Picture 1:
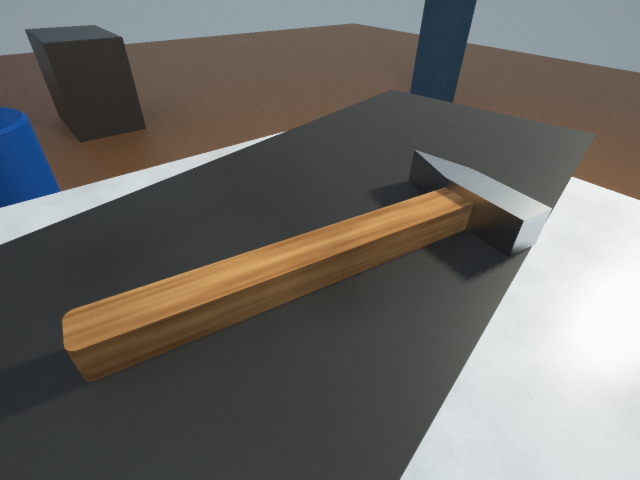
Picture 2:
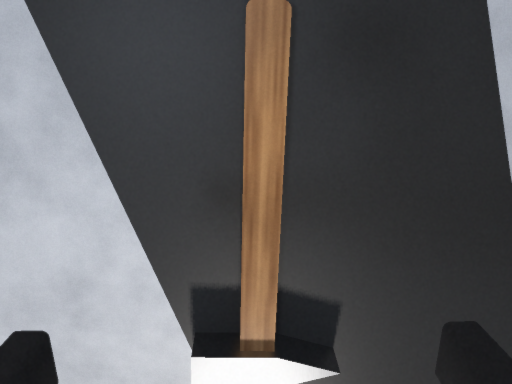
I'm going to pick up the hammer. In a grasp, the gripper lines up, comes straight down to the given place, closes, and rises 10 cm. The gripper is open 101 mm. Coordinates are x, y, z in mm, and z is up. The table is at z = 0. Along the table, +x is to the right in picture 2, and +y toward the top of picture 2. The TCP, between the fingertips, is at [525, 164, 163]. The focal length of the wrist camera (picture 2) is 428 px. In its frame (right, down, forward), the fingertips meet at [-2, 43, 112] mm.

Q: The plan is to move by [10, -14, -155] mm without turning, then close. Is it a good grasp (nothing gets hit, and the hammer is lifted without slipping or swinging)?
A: No.

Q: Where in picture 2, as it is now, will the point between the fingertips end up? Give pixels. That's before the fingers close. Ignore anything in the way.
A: [261, 197]

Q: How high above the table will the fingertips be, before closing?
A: 9 mm

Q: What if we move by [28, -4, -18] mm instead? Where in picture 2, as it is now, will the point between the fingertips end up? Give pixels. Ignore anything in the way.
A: [338, 321]

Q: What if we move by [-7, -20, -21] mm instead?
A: [225, 362]

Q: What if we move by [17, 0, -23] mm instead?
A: [300, 303]

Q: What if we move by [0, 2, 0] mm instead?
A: [248, 347]

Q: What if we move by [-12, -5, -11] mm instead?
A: [205, 342]

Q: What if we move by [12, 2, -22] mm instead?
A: [286, 298]
